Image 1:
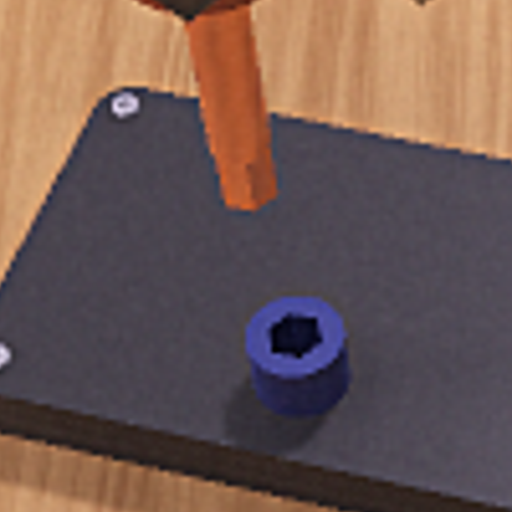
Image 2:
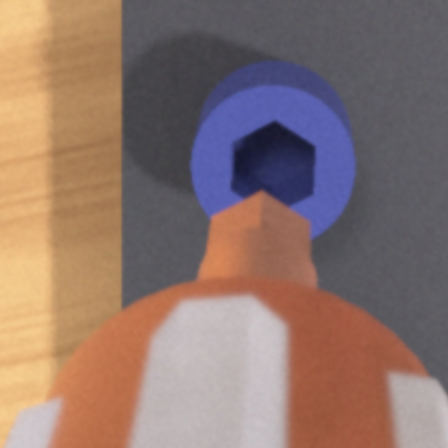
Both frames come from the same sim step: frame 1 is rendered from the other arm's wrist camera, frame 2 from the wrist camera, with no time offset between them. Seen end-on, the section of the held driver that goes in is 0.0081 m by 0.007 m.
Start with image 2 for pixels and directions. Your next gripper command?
Shift the held driver 0.6 mm to the right and 2.6 mm toward the bottom of the picture. Then slide it straight in.
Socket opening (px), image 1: (294, 335)
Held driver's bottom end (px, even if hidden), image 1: (249, 191)
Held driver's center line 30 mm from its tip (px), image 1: (219, 31)
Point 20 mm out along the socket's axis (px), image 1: (279, 250)
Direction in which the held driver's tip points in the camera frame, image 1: [0.00, 0.60, 0.80]
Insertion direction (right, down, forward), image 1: [0.00, 0.60, 0.80]
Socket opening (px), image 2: (273, 168)
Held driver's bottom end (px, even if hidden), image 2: (259, 244)
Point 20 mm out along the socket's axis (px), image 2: (270, 231)
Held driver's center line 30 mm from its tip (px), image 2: (251, 389)
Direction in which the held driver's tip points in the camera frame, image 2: [-0.01, -0.45, 0.89]
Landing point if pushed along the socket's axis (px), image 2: (266, 139)
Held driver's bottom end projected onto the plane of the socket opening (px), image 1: (276, 335)
